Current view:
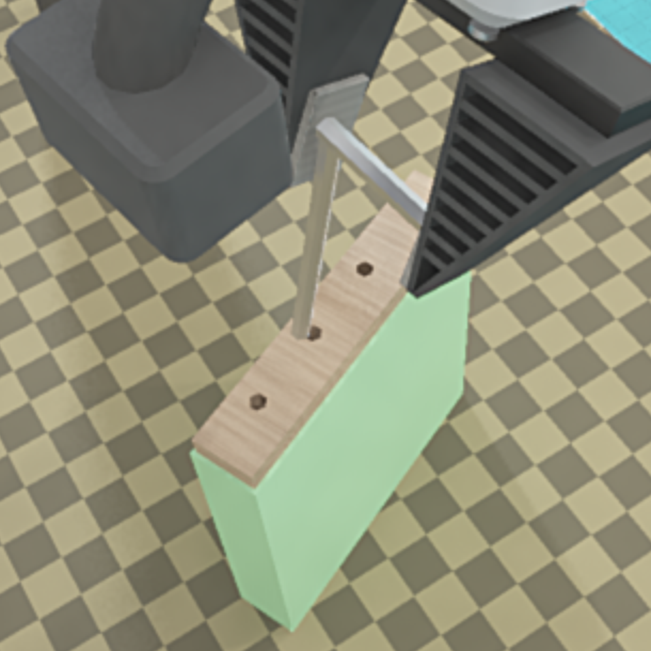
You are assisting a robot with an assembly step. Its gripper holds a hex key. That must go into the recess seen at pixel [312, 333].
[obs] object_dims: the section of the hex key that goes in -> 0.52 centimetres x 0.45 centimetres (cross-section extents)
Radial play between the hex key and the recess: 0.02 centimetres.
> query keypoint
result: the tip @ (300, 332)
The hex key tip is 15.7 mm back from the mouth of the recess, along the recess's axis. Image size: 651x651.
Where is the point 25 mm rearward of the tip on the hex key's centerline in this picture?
(308, 282)
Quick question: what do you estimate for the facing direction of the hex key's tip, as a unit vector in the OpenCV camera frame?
[-0.12, 0.53, 0.84]
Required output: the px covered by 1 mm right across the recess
3.6
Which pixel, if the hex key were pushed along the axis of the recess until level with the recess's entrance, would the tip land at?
(304, 362)
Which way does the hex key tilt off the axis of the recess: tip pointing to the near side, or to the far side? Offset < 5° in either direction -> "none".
none
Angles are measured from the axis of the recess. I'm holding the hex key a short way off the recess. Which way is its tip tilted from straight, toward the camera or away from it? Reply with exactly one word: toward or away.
away
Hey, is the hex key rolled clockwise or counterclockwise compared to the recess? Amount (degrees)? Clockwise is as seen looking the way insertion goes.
Can't tell exactly from this view: somewhere between 38° clockwise and 7° clockwise. I'd look again from closer, or from another side.
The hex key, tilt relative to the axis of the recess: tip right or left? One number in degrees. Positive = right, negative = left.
-9
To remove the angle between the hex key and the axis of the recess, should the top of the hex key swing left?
Yes
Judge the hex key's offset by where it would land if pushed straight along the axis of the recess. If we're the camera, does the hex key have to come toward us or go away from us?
away from us
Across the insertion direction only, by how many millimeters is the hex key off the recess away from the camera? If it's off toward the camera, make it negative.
-8.9 mm
